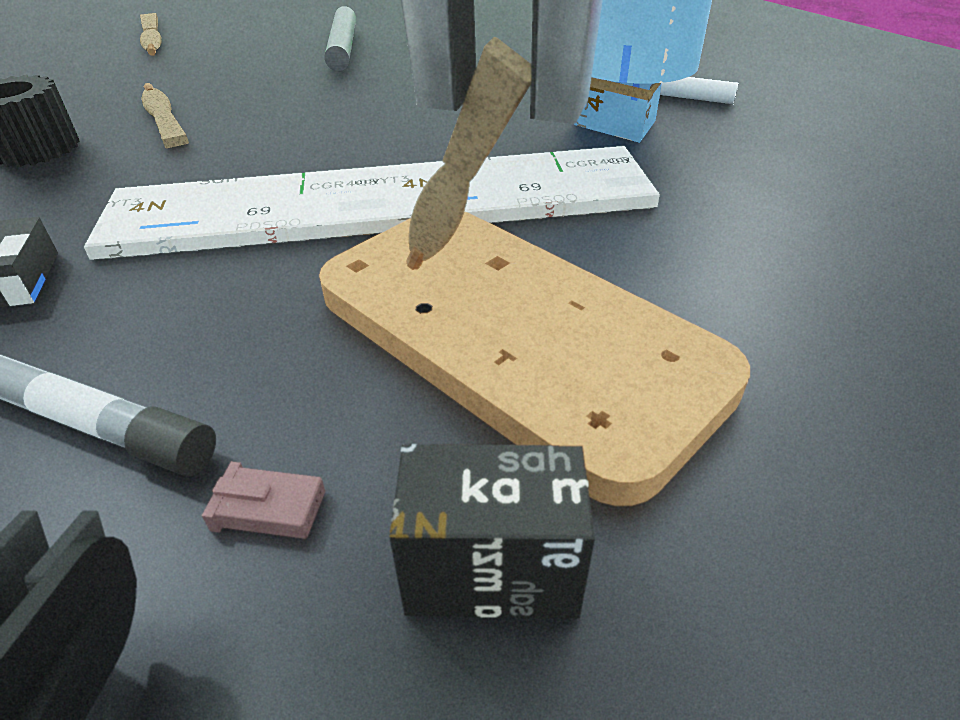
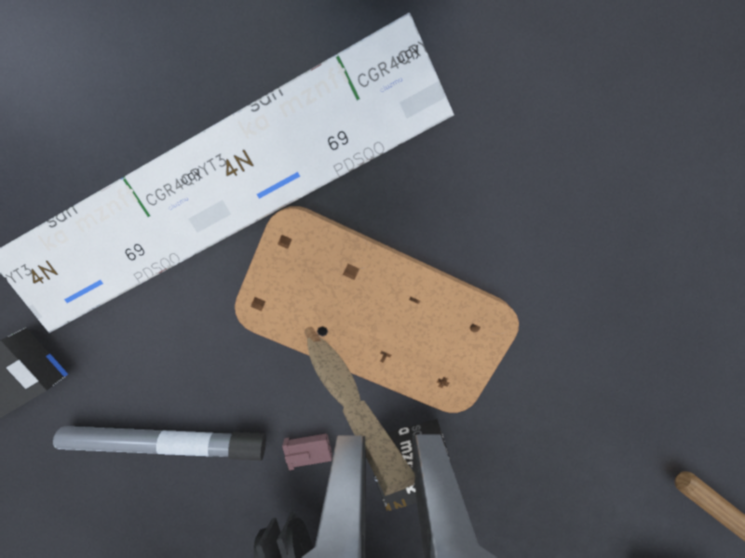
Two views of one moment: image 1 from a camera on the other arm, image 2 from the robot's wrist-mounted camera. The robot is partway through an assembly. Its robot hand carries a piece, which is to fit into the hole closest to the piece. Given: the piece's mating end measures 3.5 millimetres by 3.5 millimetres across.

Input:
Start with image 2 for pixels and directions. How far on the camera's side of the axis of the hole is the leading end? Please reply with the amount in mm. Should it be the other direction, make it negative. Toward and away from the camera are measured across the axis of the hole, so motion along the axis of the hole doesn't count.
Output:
3.2
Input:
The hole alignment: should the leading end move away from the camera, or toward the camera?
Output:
away
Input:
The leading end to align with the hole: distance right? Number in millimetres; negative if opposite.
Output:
4.9
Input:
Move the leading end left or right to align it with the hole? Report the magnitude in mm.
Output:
right, 4.9 mm
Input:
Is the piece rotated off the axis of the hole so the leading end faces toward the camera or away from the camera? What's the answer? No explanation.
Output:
toward
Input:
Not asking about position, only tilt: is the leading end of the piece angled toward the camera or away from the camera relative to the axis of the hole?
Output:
toward
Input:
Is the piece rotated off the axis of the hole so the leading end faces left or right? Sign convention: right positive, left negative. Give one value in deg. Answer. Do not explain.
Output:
-30
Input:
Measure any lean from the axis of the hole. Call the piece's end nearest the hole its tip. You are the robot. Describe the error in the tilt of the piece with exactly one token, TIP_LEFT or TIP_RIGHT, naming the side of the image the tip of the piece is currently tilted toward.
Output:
TIP_LEFT
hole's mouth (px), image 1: x=424, y=308
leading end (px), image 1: x=413, y=263
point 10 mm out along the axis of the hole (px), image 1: x=420, y=274
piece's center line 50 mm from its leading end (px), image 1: x=480, y=123
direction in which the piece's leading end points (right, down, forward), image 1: [-0.31, 0.37, 0.87]
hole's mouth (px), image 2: x=322, y=331
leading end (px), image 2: x=308, y=330
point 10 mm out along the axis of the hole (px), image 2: x=319, y=342
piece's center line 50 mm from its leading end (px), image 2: x=373, y=439
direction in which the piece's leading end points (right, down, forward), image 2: [-0.46, -0.50, 0.73]
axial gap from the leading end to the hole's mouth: 9.4 mm
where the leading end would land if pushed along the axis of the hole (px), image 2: x=311, y=320
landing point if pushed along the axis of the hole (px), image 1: x=416, y=294
